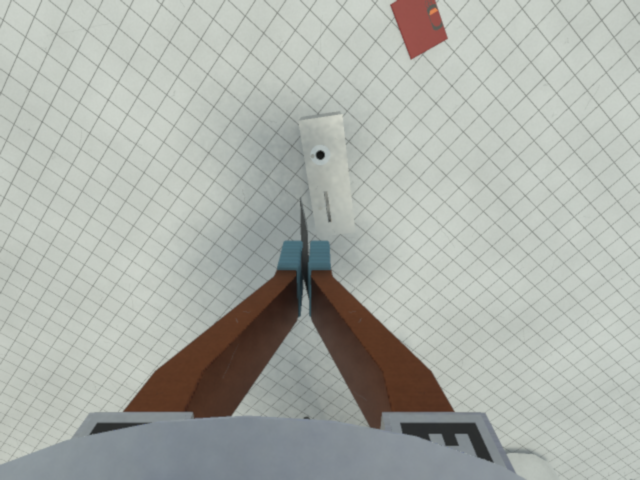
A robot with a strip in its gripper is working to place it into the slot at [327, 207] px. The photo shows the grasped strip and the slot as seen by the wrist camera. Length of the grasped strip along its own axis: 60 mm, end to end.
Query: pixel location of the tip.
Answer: [303, 211]

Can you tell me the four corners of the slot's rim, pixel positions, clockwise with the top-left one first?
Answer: [324, 192], [326, 191], [331, 221], [328, 222]

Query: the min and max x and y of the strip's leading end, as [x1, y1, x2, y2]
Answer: [300, 197, 307, 225]

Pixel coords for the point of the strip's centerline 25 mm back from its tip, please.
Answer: [304, 237]

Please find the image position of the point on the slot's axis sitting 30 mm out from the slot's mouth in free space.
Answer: [328, 228]

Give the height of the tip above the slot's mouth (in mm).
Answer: 12.0

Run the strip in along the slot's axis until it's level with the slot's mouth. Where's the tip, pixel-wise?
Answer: [304, 204]

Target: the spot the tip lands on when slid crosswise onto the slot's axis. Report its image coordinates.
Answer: [328, 214]

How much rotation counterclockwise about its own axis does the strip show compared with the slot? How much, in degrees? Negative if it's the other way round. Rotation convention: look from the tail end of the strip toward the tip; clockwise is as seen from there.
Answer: 2.2

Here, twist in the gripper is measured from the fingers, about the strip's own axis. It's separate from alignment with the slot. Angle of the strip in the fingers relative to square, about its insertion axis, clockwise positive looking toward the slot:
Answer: -10.1°

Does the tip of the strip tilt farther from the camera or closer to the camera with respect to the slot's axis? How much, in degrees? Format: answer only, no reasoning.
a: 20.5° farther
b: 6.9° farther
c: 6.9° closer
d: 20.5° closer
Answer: c

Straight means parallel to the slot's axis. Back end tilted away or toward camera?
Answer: away

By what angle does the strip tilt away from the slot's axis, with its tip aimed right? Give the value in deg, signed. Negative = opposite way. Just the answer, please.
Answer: -3.7

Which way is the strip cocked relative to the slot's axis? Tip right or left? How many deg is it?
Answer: 3.7° left

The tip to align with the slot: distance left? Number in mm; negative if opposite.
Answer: -11.8

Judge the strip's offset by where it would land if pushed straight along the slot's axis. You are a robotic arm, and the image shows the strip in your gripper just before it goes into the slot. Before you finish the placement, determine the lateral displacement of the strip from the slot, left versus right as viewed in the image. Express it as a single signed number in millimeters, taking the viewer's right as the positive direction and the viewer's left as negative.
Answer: -11.8 mm

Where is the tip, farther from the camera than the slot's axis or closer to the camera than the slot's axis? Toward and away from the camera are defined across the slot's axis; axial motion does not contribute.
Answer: Closer
